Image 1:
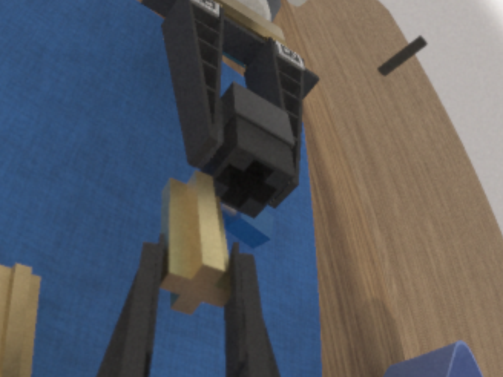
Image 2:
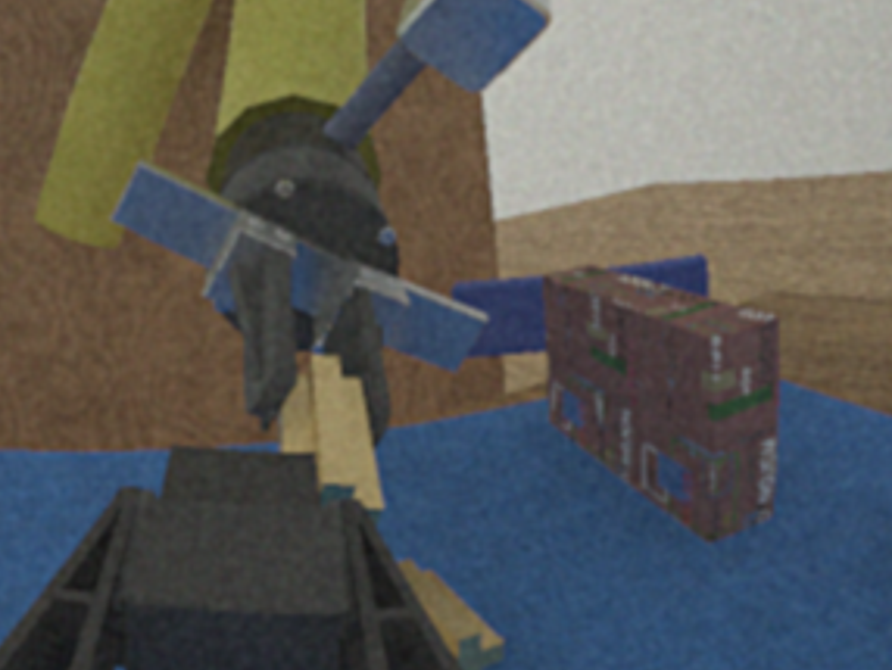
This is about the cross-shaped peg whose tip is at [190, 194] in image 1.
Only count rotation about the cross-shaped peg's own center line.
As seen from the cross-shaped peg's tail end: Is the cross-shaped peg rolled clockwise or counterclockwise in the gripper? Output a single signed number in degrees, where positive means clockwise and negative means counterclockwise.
19
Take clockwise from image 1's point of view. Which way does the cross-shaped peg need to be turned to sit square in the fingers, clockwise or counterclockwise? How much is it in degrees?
Counterclockwise, 19 degrees
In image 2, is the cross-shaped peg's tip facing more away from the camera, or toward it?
Toward
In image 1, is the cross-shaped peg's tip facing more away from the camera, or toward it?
Away
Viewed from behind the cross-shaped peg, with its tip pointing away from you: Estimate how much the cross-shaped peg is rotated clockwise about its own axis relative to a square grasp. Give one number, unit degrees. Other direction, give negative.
19
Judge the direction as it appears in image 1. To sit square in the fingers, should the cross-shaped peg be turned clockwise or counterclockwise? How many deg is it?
Counterclockwise, 19 degrees
